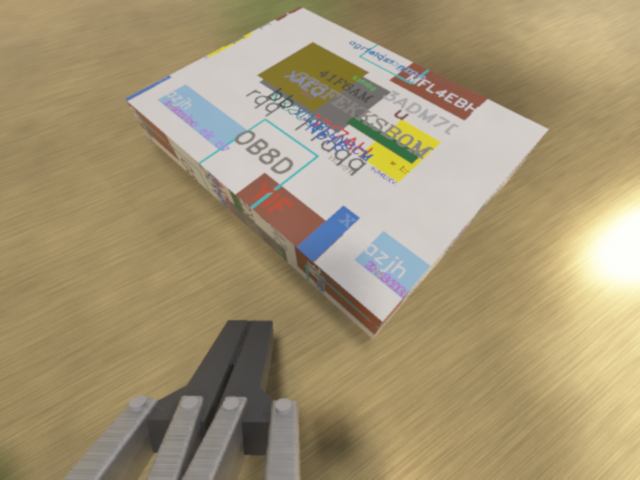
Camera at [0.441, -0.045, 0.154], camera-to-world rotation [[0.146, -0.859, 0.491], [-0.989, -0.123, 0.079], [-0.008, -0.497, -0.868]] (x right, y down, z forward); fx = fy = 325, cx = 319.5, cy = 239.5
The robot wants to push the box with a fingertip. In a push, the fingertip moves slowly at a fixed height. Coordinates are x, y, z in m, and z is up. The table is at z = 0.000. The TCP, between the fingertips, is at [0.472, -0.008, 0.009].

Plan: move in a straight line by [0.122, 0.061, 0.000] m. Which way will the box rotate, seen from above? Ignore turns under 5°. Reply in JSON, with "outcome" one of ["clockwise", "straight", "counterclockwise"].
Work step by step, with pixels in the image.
The push goes from [250, 332] to [206, 128].
In the image, it goes mostly up.
The center of mass is at [327, 133]. Projected to the push's height, it's at [327, 140].
The push's line passes left of the center of mass.
Pushing up, left of the center of mass, turns it clockwise.
Answer: {"outcome": "clockwise"}

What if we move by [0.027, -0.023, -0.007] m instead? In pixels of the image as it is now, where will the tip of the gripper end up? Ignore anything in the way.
[312, 288]

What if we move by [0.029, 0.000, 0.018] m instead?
[259, 256]
